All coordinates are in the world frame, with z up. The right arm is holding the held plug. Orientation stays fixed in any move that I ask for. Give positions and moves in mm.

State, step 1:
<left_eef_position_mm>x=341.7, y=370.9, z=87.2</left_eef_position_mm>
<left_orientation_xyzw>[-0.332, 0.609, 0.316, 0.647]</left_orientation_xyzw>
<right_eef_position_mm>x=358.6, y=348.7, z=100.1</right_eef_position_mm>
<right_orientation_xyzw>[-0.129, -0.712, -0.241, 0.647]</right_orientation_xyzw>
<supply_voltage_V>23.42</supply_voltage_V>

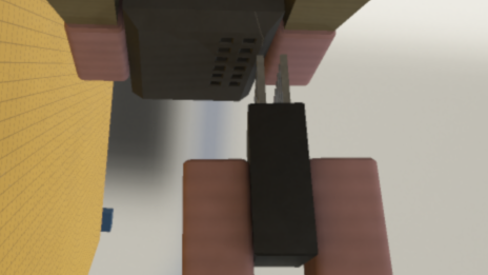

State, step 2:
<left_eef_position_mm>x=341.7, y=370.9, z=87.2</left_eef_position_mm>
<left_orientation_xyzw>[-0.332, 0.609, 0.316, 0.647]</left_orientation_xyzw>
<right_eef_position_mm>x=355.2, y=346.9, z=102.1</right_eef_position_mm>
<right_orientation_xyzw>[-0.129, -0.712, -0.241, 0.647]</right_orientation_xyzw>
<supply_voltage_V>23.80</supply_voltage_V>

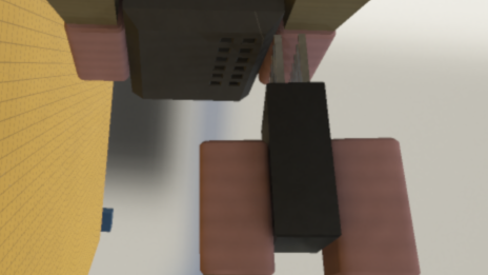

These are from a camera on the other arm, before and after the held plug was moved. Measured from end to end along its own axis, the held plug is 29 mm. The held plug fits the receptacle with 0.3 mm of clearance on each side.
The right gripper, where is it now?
x=355.2, y=346.9, z=102.1
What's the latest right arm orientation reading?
[-0.129, -0.712, -0.241, 0.647]
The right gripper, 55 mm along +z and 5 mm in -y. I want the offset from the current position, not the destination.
x=0.0, y=-5.0, z=55.0
